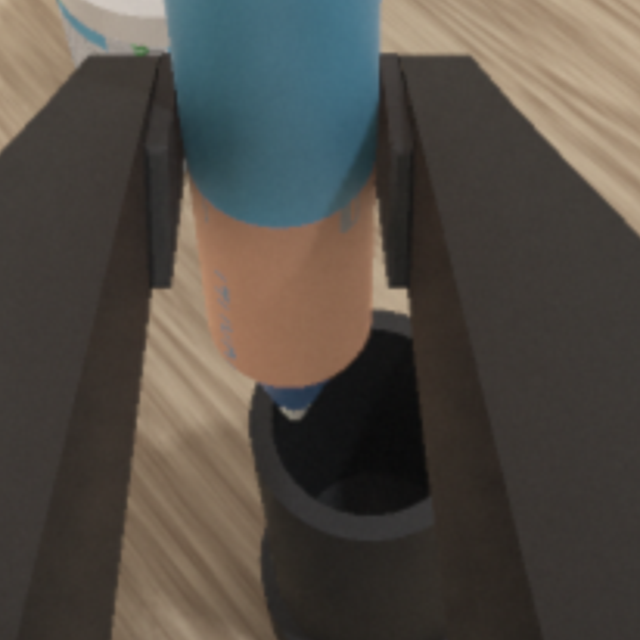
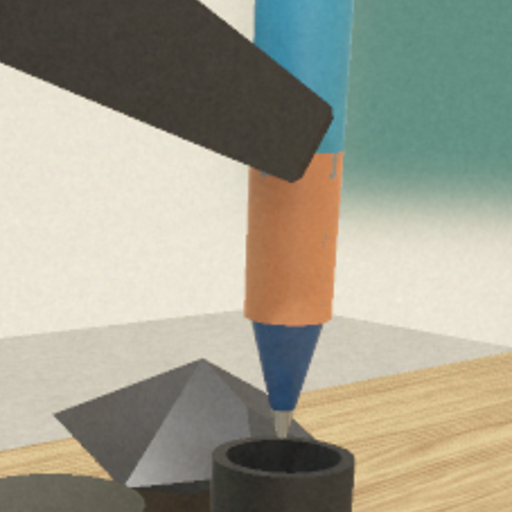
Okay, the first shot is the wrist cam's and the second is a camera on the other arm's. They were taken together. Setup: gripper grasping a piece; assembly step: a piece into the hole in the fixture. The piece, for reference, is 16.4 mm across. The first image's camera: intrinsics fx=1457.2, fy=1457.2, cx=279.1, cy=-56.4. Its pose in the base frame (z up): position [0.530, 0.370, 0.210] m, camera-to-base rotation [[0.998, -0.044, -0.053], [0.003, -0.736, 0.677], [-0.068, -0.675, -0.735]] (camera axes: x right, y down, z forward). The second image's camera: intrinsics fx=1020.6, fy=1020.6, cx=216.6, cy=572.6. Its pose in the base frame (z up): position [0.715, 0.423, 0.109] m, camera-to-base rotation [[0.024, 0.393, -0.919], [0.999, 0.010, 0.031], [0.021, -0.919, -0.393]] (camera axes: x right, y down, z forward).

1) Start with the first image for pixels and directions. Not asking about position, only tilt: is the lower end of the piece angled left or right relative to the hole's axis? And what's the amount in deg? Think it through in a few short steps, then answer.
Lower end at (295, 413)
50 mm back along its center line: (281, 156)
If it were straight, that would be at (260, 158)
The difference has a component of 21.3 px right
At about 11.62 px/mm, that's 21.3 / 11.62 = 1.8 mm
Its rear end leans asin(1.8 / 50) = 2° that way, so its lower end points left
Final answer: Left, 2°
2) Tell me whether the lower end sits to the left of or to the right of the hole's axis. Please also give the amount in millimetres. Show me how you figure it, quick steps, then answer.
Lower end at (295, 413), hole at (368, 418)
Gap along the axis ≈ 1.4 mm
Pushed straight in, it lands at (295, 418)
Its miss has a component of 72.6 px left
Scale that way ≈ 8.95 px/mm
Offset = 72.6 / 8.95 = 8.1 mm
Final answer: Left, 8.1 mm
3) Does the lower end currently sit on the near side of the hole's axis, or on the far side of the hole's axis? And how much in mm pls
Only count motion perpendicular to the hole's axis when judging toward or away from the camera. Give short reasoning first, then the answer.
The first image: lower end at (295, 413), hole at (368, 418)
The second image: lower end at (281, 436), hole at (283, 455)
Let g be the gap along the axis, d the offset away from the first image's camera, and s the offset to the right in the first image
s ≈ -8.1 mm
In the first image it looks 0.8 mm out along the axis: 0.42 g + 0.91 d + 0.05 s = 0.8
In the second image it looks 3.6 mm out along the axis: 0.96 g + 0.05 d - 0.28 s = 3.6
Solving: g = 1.4 mm, d = 0.7 mm
Final answer: Far side, 0.7 mm
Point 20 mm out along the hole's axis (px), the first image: (364, 332)
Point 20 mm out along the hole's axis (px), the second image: (288, 348)
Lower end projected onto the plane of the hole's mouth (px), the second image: (280, 443)
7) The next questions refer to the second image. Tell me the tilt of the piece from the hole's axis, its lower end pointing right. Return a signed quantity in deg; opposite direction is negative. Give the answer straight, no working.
0
